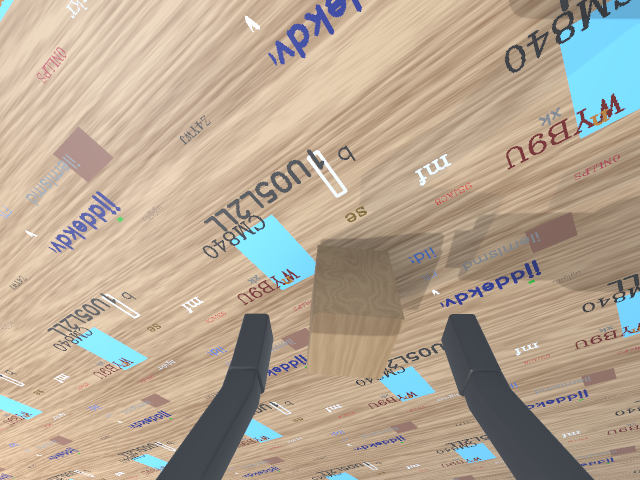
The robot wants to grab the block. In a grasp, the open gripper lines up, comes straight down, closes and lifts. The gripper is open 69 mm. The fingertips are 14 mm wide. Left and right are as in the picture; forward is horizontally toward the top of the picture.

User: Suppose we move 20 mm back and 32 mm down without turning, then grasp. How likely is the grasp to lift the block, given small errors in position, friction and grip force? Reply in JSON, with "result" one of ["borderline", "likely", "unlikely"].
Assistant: {"result": "likely"}

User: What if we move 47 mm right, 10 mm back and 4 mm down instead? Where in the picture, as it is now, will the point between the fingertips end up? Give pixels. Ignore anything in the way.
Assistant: [465, 337]

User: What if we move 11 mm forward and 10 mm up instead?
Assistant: [361, 330]

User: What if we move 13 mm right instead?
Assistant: [390, 328]
